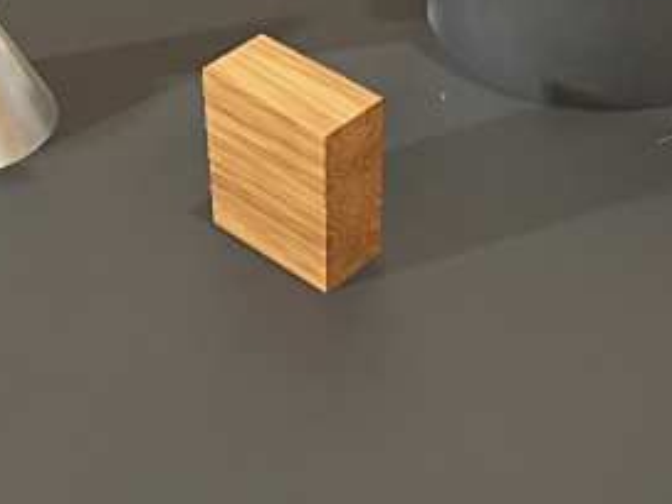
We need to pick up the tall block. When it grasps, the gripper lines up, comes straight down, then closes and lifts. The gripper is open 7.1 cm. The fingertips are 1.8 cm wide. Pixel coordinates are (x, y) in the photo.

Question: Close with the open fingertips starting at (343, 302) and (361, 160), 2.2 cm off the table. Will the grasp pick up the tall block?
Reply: No
